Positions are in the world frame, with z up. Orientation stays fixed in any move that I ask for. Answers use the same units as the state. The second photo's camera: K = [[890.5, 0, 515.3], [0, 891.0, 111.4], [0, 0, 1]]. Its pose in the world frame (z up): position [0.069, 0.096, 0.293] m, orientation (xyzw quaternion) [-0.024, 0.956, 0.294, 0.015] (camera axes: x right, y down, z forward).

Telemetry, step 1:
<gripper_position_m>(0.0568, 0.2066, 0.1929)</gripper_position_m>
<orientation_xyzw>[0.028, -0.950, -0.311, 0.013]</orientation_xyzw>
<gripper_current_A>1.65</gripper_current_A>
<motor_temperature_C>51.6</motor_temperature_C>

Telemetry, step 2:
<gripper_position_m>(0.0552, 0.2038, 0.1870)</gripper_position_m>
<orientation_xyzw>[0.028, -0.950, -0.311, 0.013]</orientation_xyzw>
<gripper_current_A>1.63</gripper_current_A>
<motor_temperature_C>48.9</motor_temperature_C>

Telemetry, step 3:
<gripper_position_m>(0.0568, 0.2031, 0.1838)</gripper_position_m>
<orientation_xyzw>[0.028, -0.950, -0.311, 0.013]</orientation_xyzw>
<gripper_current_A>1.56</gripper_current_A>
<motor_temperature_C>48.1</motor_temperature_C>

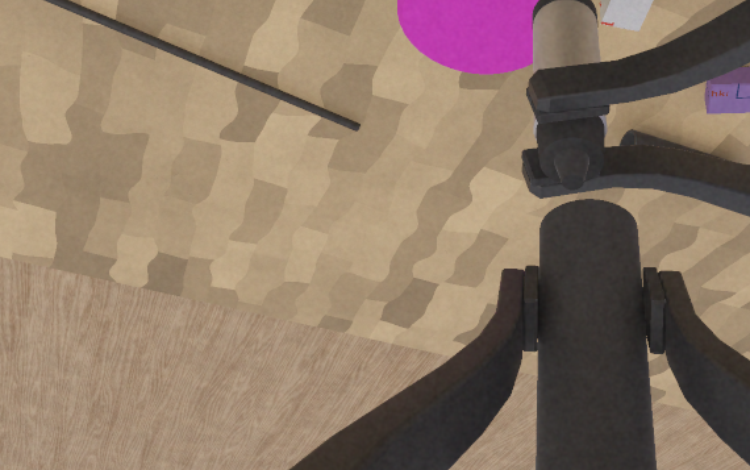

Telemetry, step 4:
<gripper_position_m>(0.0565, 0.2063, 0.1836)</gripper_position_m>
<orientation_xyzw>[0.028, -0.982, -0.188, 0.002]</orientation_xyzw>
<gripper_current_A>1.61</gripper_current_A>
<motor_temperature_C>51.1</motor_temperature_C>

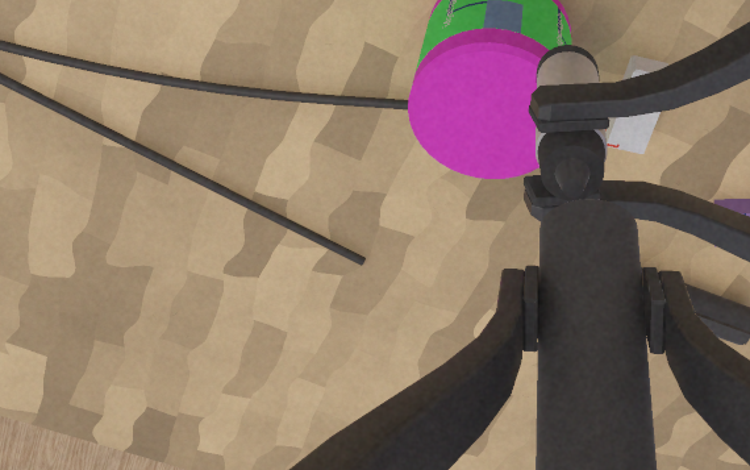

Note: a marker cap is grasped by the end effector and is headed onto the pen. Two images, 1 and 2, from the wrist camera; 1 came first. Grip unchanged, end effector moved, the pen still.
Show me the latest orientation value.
[0.028, -0.982, -0.188, 0.002]

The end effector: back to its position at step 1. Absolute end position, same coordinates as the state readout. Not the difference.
(0.0568, 0.2066, 0.1929)
